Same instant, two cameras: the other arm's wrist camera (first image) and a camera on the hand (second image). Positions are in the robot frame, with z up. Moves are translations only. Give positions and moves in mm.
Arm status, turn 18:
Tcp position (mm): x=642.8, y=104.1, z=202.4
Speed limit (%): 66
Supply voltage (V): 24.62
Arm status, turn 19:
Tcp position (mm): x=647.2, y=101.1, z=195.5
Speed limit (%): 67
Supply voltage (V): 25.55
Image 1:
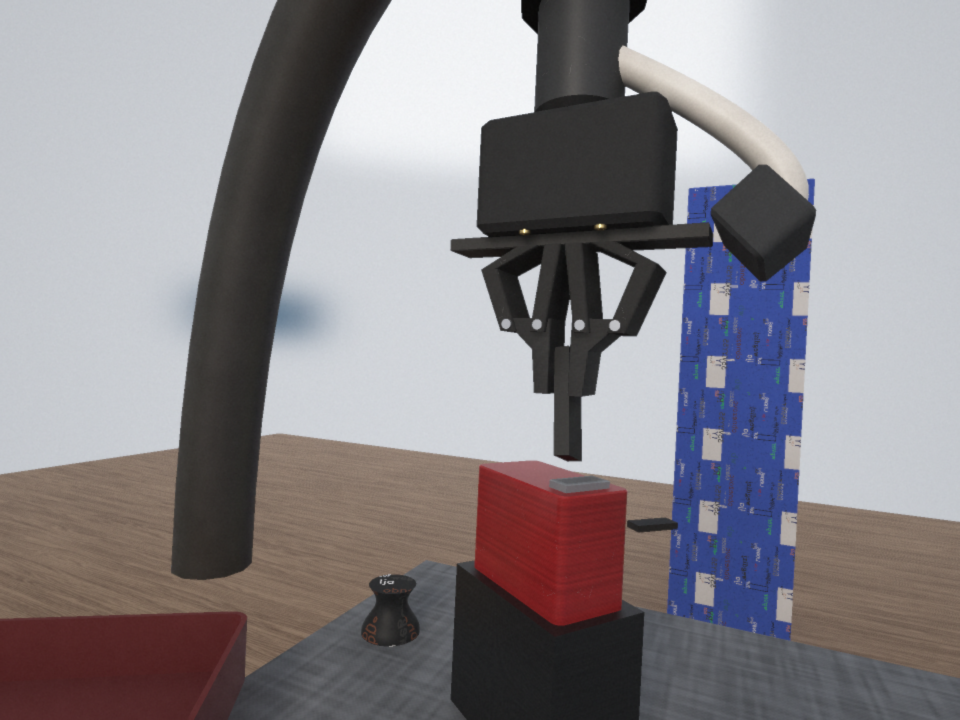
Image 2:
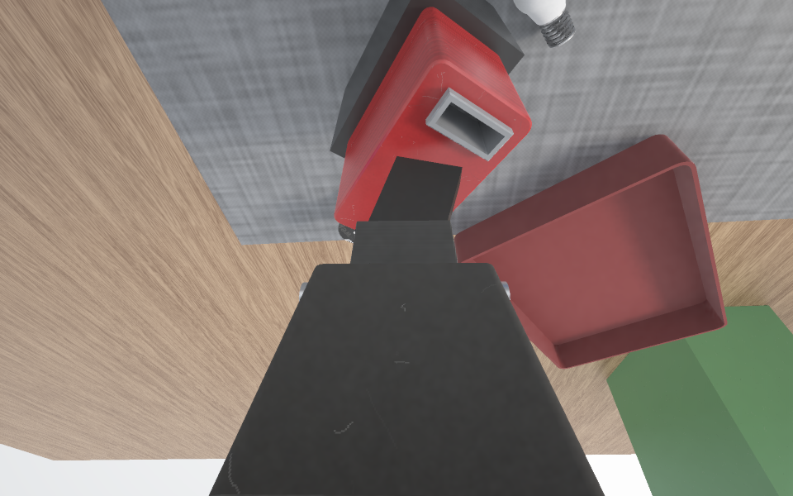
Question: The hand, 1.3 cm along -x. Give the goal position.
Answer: x=634.2, y=101.1, z=195.5
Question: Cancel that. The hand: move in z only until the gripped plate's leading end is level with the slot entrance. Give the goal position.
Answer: x=647.2, y=101.1, z=189.6
